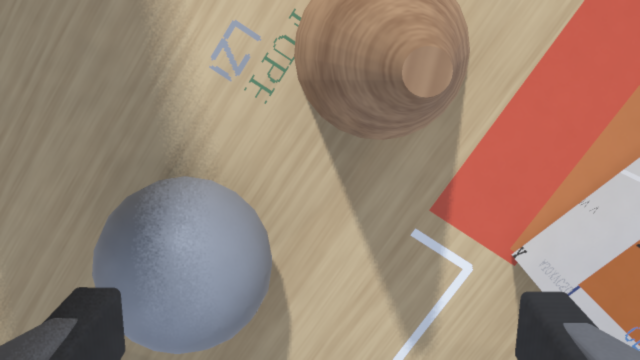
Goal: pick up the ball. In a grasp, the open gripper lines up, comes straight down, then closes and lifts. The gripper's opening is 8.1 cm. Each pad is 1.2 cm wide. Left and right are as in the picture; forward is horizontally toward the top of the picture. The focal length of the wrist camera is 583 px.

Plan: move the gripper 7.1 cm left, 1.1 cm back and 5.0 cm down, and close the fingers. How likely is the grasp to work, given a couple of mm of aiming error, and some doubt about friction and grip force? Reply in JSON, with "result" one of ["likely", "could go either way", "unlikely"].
{"result": "unlikely"}
